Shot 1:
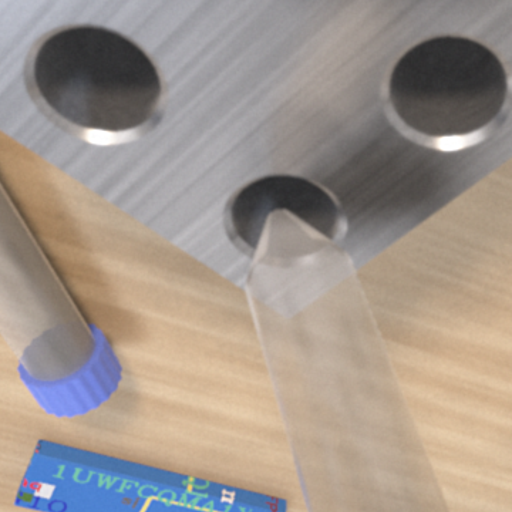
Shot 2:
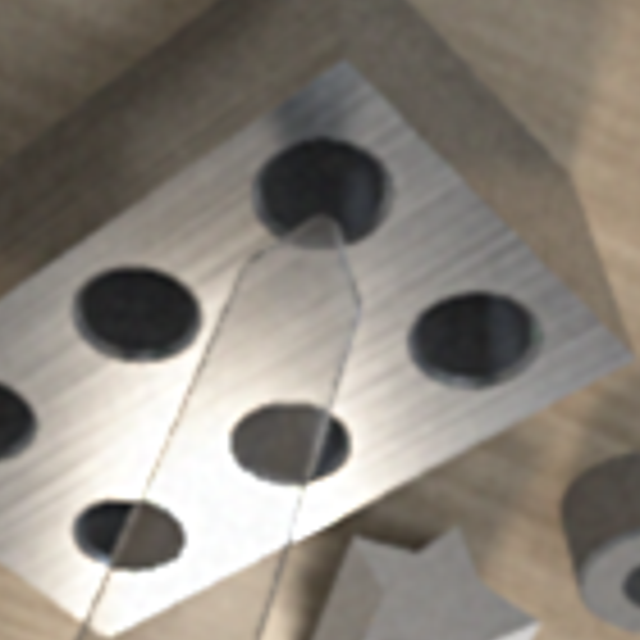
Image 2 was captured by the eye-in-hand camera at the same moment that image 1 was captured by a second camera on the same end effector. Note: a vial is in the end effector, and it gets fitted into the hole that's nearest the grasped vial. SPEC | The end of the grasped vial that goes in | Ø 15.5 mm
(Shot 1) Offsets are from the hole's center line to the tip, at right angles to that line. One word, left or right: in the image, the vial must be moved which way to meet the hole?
right
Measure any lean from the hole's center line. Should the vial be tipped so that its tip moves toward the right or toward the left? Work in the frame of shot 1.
Its tip should move toward the right.
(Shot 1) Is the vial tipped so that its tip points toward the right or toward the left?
Its tip points toward the left.
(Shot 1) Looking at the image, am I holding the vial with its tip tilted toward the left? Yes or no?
Yes
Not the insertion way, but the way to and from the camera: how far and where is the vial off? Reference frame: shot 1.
3.1 mm too close to the camera
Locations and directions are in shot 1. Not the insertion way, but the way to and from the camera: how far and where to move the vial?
3.1 mm farther from the camera
